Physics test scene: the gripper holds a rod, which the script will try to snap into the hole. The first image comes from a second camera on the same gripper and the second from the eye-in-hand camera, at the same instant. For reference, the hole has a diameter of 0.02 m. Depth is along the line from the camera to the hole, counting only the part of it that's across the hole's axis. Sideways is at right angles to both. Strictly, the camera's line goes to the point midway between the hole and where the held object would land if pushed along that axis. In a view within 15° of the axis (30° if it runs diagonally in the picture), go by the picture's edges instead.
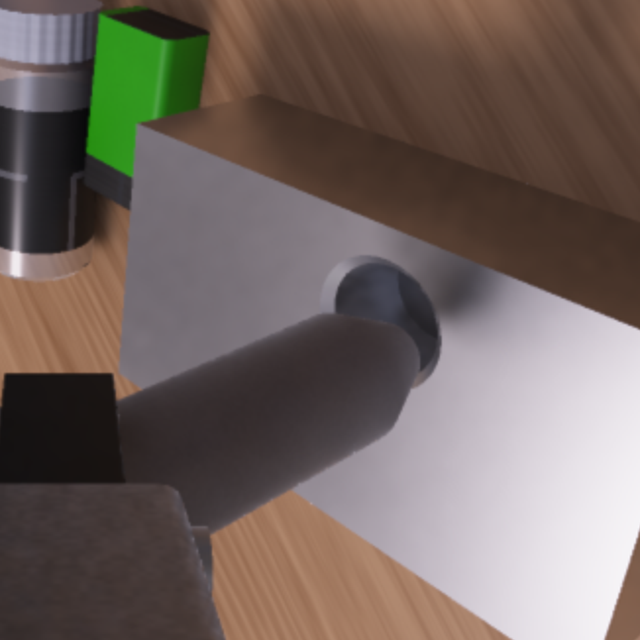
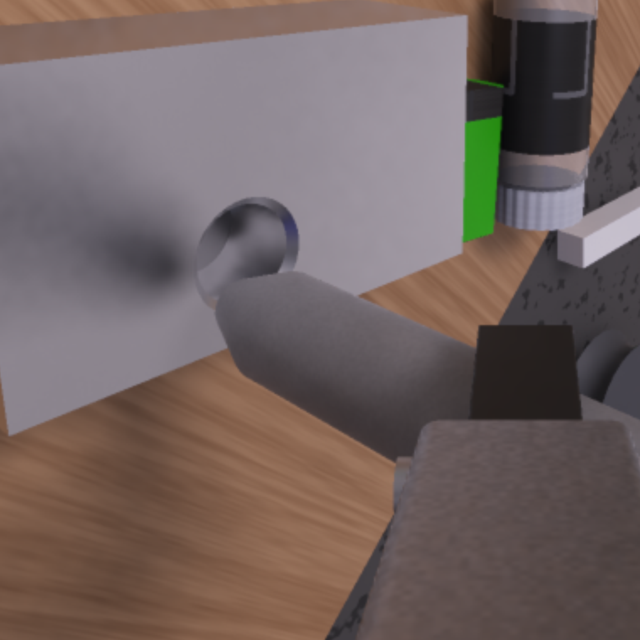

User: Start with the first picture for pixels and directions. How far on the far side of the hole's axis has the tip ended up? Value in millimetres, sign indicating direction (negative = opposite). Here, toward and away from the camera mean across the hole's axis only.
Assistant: -9.1
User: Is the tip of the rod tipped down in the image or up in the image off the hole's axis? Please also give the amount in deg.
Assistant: Down, 1°
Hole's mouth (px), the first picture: (377, 323)
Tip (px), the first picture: (391, 353)
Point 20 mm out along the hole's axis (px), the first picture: (300, 360)
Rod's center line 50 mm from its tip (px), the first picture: (149, 473)
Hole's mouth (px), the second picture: (249, 256)
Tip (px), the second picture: (239, 305)
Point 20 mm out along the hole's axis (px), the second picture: (315, 286)
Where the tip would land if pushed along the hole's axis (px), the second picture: (203, 287)
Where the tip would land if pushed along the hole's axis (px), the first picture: (433, 332)
